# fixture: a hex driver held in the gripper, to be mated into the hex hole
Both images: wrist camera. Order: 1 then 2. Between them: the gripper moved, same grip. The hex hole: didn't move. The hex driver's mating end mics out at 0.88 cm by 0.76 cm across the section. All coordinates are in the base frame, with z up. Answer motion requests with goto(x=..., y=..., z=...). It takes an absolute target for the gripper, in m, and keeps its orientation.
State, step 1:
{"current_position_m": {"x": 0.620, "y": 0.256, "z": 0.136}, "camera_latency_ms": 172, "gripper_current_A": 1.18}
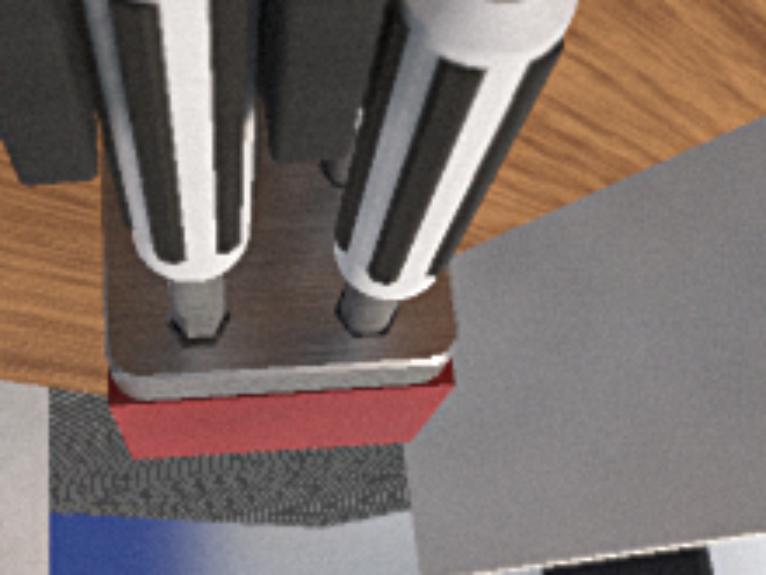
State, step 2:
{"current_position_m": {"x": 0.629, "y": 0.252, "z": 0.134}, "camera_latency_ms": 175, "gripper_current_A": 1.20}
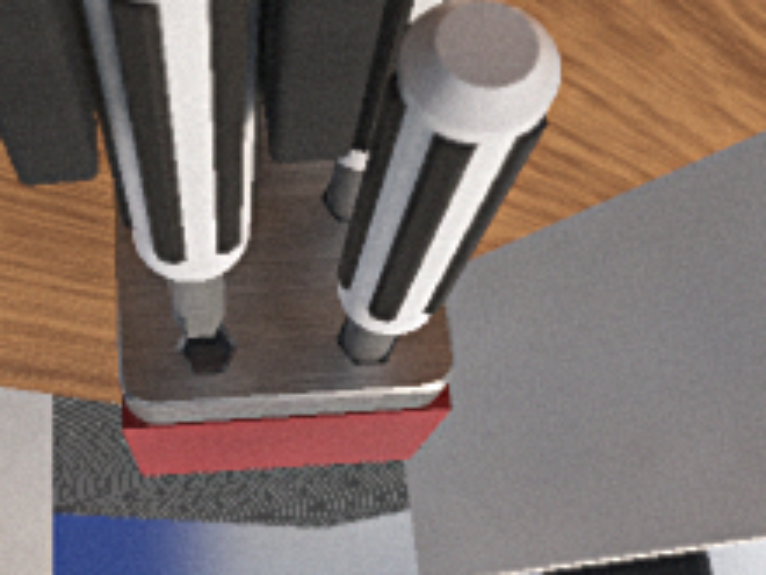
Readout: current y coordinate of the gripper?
0.252
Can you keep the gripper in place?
goto(x=0.629, y=0.252, z=0.134)
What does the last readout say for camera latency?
175 ms
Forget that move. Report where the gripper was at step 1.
{"x": 0.620, "y": 0.256, "z": 0.136}
